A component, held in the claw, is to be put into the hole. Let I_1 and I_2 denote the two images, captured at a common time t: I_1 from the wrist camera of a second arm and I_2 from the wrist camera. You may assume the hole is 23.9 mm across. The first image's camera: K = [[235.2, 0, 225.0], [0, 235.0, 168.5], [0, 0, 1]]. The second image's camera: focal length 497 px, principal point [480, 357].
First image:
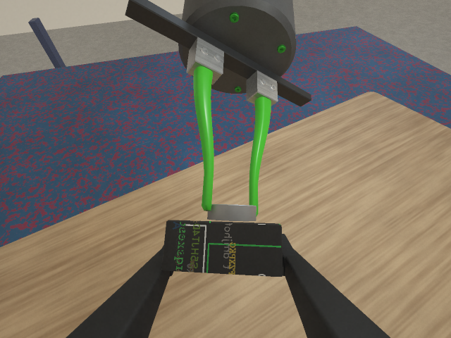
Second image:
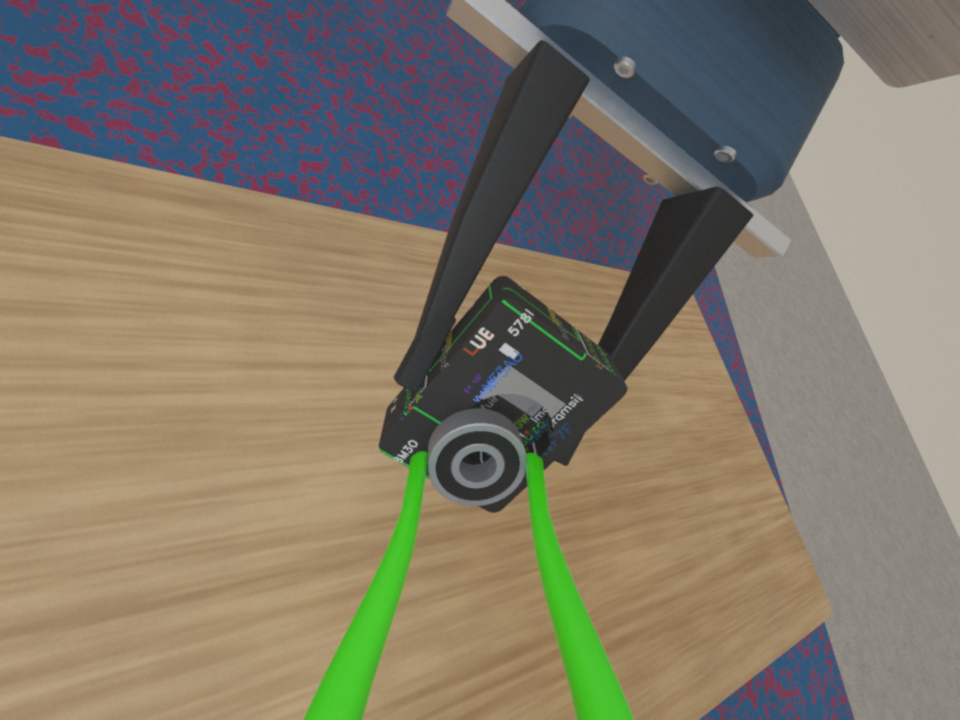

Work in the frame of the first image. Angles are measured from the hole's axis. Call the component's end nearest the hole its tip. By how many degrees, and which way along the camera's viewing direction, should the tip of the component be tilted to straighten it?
5.9° toward the camera
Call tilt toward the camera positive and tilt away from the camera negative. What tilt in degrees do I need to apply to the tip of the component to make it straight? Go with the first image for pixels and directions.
+5.9°
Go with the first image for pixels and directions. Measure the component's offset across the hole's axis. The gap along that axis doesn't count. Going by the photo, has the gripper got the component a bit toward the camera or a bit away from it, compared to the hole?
A bit away from the camera, 6 mm.
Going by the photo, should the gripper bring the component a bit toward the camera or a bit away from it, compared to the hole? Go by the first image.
A bit toward the camera, 6 mm.
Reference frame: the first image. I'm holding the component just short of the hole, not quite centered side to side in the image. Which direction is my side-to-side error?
Rightward.
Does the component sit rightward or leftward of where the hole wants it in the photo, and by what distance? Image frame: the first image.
Rightward, 5 mm
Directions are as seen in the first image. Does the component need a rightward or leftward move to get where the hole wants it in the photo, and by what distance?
Leftward, 5 mm
